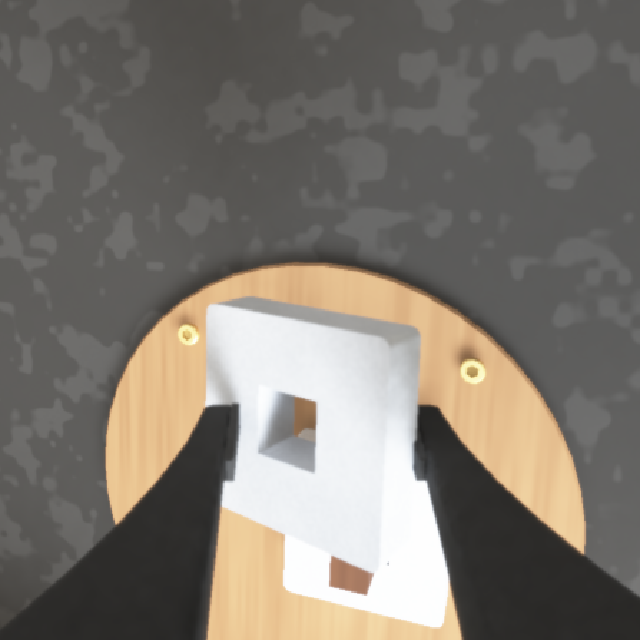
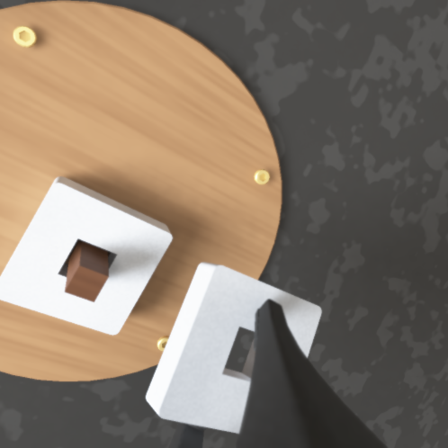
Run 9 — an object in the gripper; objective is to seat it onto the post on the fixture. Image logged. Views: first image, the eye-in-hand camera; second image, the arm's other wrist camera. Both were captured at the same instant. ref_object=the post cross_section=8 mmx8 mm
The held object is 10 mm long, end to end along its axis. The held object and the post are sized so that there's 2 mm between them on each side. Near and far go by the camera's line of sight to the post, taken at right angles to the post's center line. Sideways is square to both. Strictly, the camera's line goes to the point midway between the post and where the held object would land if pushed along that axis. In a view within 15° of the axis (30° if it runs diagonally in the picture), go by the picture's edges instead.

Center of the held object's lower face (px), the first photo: [321, 411]
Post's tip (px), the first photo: [348, 573]
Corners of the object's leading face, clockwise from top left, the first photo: [244, 294], [422, 326], [410, 547], [241, 479]
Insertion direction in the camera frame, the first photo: [0.32, -0.16, 0.93]
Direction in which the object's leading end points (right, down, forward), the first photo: [0.61, -0.09, 0.79]
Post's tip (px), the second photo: [86, 284]
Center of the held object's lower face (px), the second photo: [231, 346]
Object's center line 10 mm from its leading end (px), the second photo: [249, 355]
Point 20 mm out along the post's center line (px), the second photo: [85, 322]
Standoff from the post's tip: 13.4 mm
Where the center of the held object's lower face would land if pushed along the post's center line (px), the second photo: [219, 321]
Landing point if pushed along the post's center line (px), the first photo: [340, 385]

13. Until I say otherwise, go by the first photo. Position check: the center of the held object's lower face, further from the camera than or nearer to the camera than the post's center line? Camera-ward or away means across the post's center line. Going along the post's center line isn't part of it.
Nearer

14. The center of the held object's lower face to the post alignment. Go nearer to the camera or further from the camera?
Further

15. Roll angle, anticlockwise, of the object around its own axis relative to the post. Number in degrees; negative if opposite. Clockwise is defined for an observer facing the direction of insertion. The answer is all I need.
1

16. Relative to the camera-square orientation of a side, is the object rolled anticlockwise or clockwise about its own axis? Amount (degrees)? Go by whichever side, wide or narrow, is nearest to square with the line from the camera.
Clockwise, 34 degrees

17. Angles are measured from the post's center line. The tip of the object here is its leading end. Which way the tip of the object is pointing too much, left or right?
It points too much to the right.

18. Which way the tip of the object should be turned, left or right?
It should be turned to the left.
